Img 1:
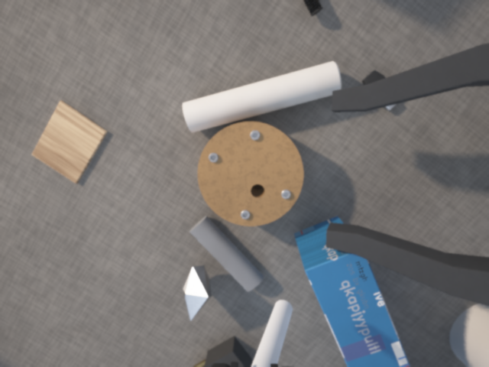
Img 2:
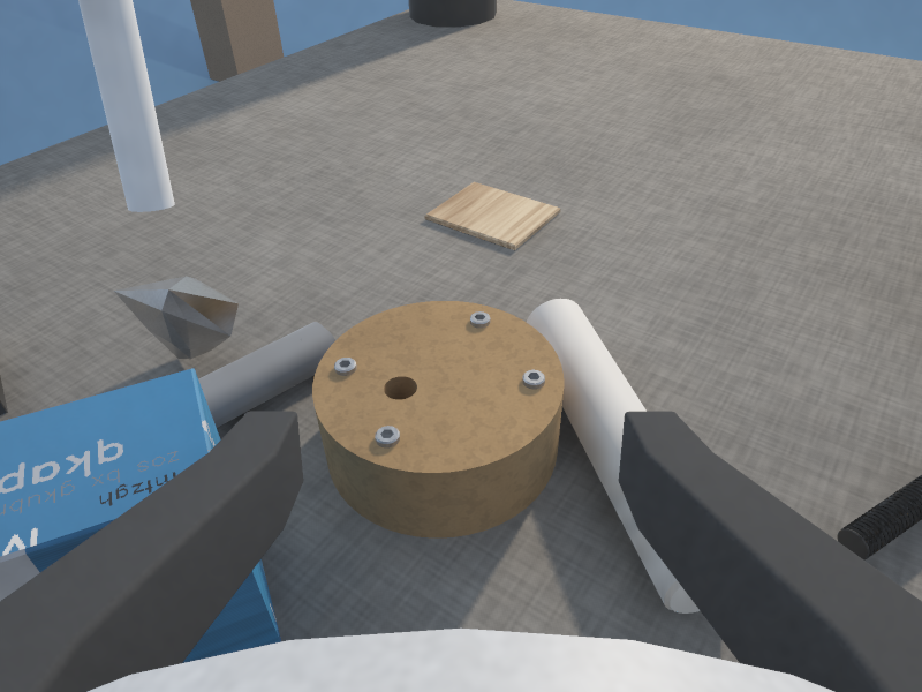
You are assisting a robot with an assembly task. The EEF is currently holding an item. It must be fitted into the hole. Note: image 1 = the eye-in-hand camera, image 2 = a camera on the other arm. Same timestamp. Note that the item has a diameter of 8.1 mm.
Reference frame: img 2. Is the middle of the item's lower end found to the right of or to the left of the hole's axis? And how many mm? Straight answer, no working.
42.5 mm left
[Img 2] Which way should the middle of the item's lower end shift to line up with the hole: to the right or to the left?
Right
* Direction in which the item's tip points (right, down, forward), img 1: [0.30, -0.22, 0.93]
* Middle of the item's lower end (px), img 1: (283, 308)
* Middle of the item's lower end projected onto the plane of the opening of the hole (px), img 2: (228, 425)
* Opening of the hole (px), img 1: (257, 191)
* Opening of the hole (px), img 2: (400, 387)
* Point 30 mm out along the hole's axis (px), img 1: (257, 204)
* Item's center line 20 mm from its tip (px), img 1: (273, 337)
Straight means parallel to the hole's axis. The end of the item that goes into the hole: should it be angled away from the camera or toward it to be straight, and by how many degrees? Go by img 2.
Away from the camera, 14.7°
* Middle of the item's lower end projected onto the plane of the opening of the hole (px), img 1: (276, 253)
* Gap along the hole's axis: 59.0 mm
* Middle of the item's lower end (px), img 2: (151, 206)
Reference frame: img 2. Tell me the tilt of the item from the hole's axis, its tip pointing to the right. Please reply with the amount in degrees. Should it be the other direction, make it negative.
-4.2
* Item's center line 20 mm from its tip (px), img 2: (126, 92)
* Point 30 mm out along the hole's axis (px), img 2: (389, 291)
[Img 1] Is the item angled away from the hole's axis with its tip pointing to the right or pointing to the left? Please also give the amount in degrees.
15.3 degrees right
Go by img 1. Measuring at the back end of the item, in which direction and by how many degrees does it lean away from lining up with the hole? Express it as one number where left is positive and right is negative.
+15.3°
